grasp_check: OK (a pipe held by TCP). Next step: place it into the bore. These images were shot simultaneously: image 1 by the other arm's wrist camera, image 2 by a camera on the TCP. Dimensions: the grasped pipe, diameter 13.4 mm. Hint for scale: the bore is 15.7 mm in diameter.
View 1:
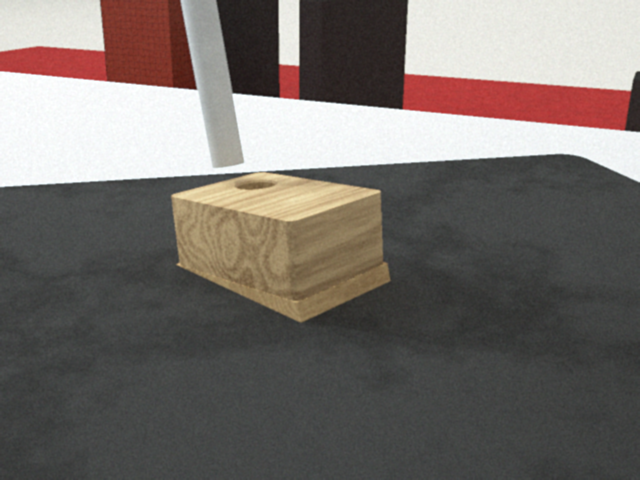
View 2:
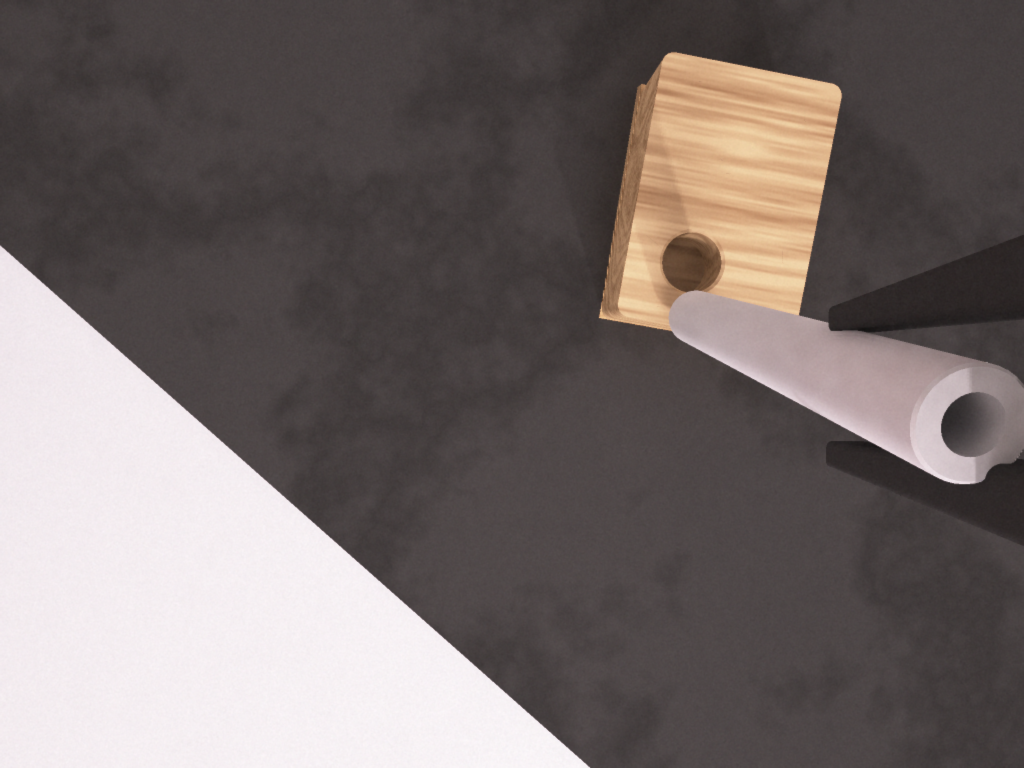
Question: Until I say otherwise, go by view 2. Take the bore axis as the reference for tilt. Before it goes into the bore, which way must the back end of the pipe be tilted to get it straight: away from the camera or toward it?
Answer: The back end must be tilted 2° away from the camera.
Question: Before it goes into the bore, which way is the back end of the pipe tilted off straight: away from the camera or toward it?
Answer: The back end is tilted 2° toward the camera.
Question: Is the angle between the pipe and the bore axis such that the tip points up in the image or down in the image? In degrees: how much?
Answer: 7° up
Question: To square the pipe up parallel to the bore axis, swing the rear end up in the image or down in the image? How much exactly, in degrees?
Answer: 7° up
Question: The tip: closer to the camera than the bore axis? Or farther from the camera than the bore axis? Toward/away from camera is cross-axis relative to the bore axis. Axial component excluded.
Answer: closer
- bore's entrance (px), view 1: (256, 184)
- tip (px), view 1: (228, 165)
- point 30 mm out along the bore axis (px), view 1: (249, 109)
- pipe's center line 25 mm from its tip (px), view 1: (217, 103)
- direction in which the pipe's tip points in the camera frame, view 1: [0.15, 0.96, 0.22]
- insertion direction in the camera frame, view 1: [0.06, 0.95, 0.30]
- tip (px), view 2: (694, 317)
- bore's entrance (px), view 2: (692, 262)
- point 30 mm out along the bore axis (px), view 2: (728, 249)
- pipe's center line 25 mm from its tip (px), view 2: (723, 328)
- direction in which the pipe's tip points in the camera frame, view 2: [-0.03, -0.19, 0.98]
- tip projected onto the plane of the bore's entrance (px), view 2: (688, 317)
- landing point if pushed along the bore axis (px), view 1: (230, 181)
